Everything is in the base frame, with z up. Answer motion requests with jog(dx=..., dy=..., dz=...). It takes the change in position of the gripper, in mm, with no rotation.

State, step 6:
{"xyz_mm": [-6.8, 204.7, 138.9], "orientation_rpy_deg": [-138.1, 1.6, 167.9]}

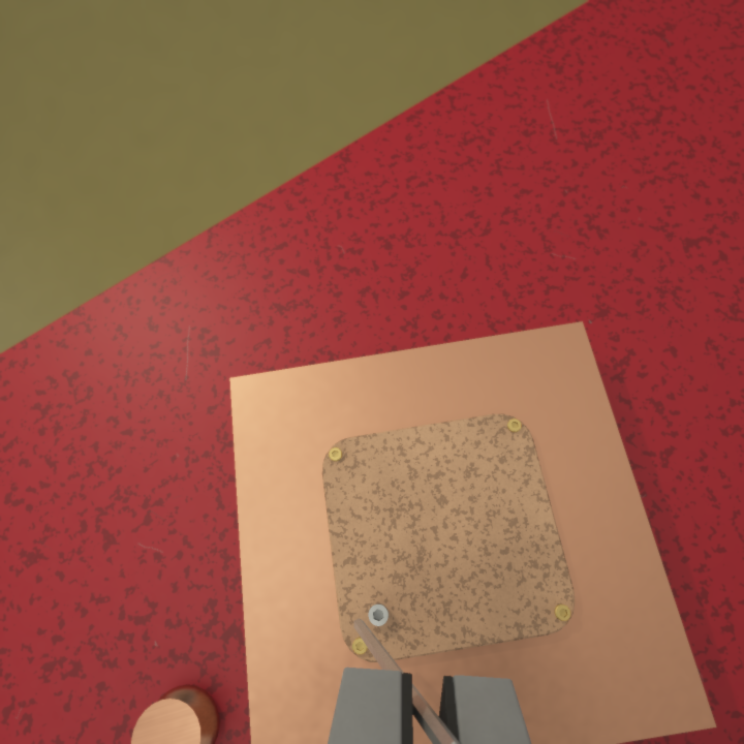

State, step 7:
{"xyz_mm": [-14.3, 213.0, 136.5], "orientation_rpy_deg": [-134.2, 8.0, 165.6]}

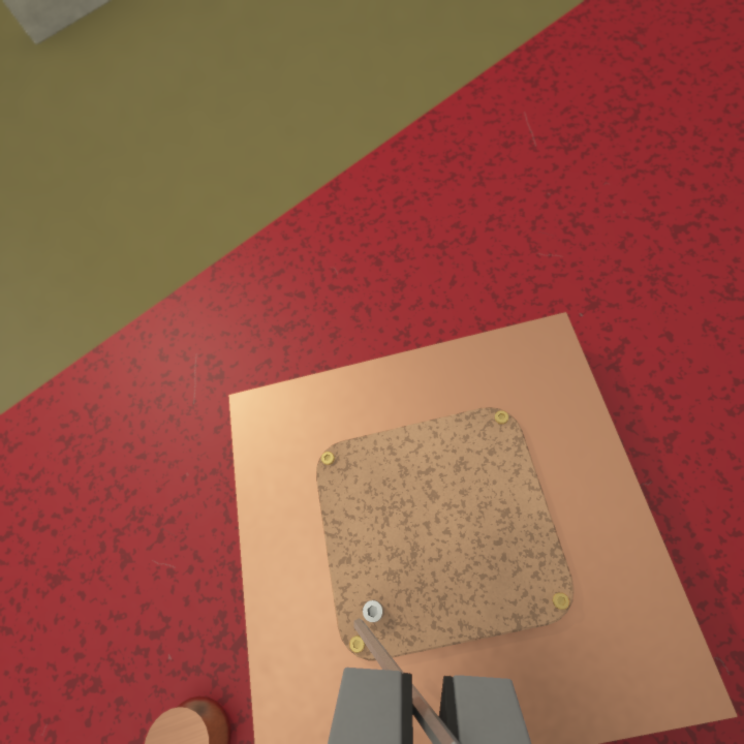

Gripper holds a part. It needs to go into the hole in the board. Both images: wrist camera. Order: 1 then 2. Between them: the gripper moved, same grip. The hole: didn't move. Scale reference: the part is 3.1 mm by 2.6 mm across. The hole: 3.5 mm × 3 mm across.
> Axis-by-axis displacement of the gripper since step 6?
[-7.5, 8.3, -2.4]
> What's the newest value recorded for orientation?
[-134.2, 8.0, 165.6]
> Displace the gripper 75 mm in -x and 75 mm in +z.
jog(dx=-75.0, dy=0.0, dz=75.0)
